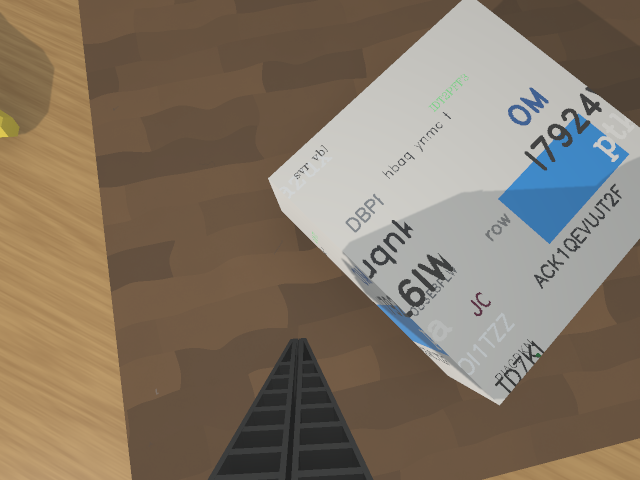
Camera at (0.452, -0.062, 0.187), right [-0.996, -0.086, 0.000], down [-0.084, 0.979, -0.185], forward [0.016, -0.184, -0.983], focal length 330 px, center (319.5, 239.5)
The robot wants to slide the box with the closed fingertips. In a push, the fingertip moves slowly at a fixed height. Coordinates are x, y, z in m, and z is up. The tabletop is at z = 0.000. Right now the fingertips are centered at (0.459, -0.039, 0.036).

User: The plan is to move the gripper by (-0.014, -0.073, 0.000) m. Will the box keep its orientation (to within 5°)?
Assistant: No.

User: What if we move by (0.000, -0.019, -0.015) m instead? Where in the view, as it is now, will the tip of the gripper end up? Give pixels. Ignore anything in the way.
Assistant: (305, 309)

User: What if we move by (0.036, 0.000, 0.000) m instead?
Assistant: (217, 346)

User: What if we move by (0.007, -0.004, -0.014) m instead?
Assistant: (287, 339)

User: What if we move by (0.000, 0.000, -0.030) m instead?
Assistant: (303, 345)

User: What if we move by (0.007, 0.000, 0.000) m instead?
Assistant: (284, 352)
